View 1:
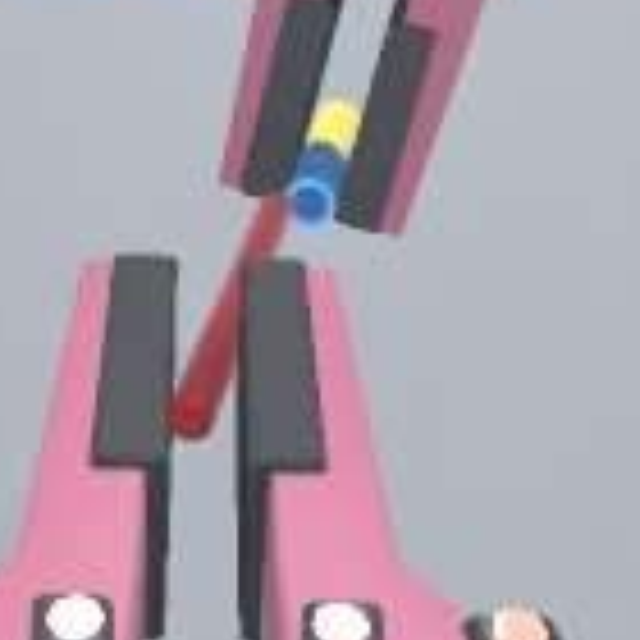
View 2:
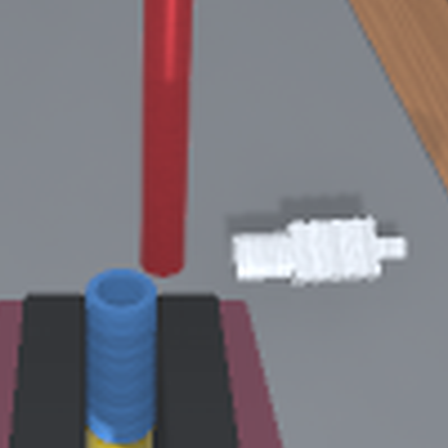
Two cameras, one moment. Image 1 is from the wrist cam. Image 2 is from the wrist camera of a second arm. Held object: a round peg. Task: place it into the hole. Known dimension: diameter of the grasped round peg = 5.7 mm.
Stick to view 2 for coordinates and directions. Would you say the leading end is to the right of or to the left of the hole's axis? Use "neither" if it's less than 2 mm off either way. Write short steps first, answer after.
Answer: Leading end at [162, 266], hole at [121, 290]
Gap along the axis ≈ 2.7 mm
Pushed straight in, it lands at [162, 284]
Its miss has a component of 40.5 px to the right
Scale that way ≈ 8.04 px/mm
Offset = 40.5 / 8.04 = 5.0 mm
Answer: right
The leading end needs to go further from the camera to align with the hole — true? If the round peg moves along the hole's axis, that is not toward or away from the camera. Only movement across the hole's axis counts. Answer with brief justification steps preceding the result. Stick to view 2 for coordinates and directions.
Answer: View 2: leading end at [162, 266], hole at [121, 290]
View 1: leading end at [275, 207], hole at [309, 204]
Let g be the gap along the axis, d the offset away from view 2's camera, and s the offset to the right in view 2
s ≈ 5.0 mm
In view 2 it looks 2.9 mm out along the axis: 0.79 g + 0.61 d - 0.01 s = 2.9
In view 1 it looks 2.4 mm out along the axis: 0.35 g + 0.94 d + 0.02 s = 2.4
Solving: g = 2.6 mm, d = 1.5 mm
Answer: no
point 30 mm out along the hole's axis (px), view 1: [285, 273]
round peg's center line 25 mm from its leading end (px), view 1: [252, 264]
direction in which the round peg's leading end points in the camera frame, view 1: [0.19, -0.20, 0.96]
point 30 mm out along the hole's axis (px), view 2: [123, 78]
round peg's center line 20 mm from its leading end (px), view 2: [165, 128]
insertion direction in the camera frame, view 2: [0.00, 0.89, 0.46]
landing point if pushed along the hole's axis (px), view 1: [278, 202]
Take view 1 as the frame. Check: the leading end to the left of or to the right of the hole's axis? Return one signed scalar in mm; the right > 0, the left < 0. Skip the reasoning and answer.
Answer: -5.0
